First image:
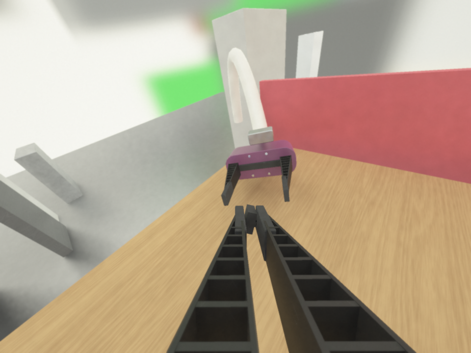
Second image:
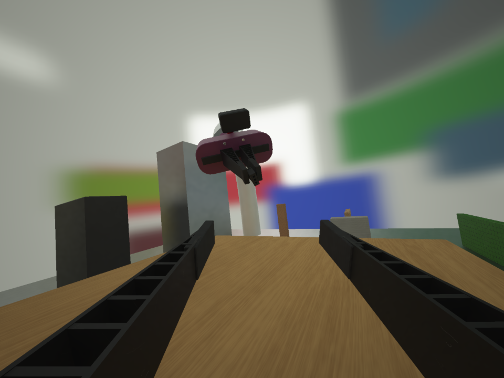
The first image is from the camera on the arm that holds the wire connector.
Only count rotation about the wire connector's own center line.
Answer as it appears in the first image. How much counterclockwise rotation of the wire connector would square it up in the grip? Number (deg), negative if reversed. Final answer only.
+13
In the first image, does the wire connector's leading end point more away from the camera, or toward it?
away
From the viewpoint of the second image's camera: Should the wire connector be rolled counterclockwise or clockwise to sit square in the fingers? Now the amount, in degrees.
clockwise, 13°
